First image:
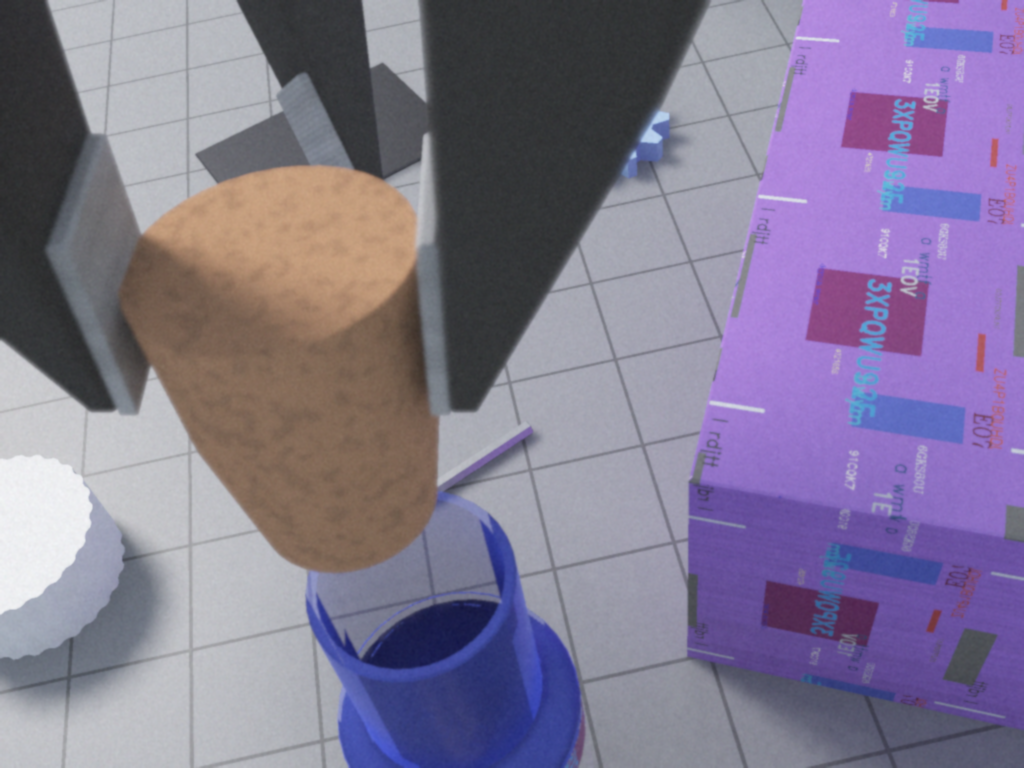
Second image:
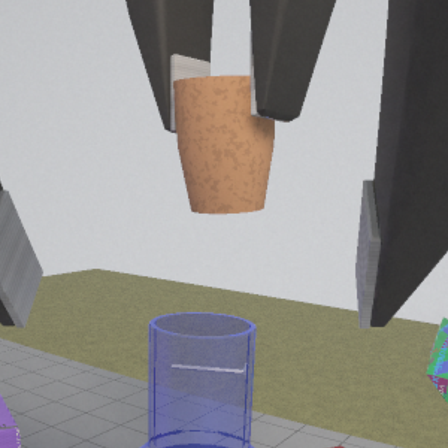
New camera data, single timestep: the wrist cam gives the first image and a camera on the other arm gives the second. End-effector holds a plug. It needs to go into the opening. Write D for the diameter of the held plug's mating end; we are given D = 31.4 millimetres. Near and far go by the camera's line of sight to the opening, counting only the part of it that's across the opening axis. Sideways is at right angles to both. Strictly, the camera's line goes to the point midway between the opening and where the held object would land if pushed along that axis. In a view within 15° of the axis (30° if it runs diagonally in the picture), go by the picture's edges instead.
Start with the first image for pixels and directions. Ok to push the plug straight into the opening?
No. Swing the plug's upper end 3° left and 6° towards the camera, pivoting on its bottom. Shift the plug 3.9 mm right and 7.5 mm away from the camera. Then guide it straight in.
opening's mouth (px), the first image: (410,579)
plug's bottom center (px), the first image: (349,500)
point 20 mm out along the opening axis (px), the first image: (385,516)
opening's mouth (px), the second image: (202,323)
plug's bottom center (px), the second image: (227,209)
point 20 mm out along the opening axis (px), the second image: (205,263)
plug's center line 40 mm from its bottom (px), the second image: (224,87)
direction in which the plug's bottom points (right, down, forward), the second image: [0.01, 0.95, 0.30]
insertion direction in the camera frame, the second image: [-0.07, 0.97, 0.21]
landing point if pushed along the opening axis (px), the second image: (221,320)
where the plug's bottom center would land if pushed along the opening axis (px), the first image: (403,625)
